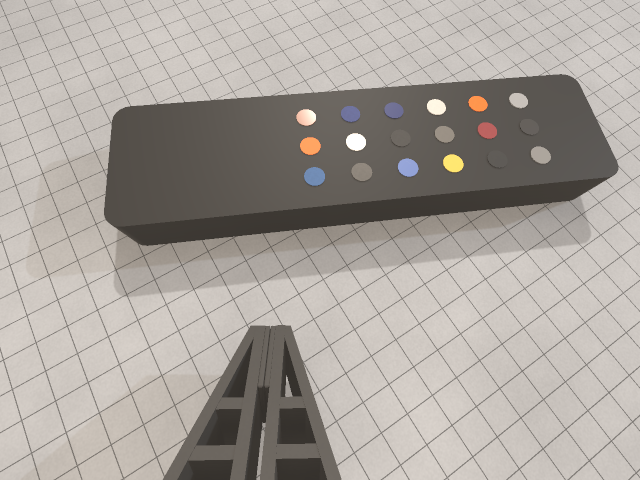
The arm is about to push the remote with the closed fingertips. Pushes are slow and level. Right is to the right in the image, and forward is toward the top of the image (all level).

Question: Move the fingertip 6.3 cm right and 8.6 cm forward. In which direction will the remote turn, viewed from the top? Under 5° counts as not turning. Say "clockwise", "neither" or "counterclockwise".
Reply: counterclockwise
